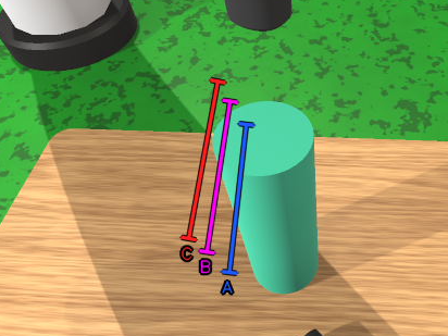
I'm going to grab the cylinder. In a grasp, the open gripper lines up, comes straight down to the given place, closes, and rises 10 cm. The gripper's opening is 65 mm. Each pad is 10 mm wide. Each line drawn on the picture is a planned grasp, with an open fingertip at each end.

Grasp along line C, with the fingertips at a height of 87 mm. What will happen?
A finger catches its edge, and pushes it aside.
